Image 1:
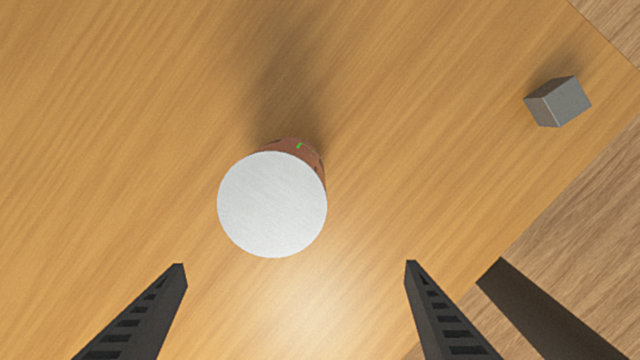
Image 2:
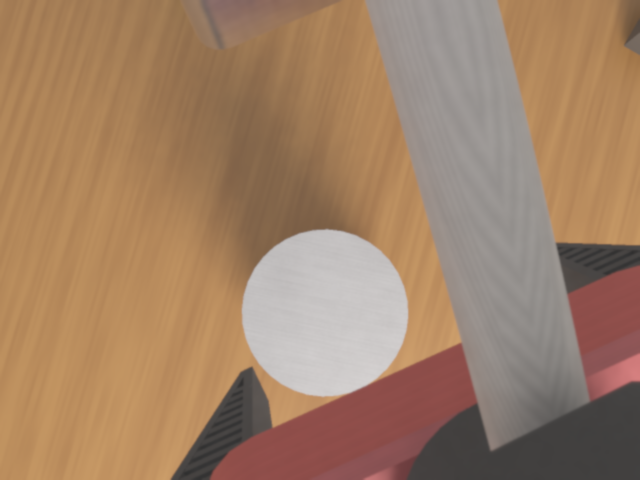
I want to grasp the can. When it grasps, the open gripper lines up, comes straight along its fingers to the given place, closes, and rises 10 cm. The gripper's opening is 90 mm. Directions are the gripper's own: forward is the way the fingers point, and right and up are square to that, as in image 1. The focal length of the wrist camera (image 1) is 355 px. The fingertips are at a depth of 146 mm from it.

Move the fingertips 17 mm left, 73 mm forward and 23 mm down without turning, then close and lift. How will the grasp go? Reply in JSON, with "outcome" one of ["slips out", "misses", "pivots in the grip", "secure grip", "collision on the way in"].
{"outcome": "secure grip"}

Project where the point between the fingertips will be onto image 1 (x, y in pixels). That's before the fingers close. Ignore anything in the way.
[276, 224]

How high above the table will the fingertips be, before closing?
116 mm
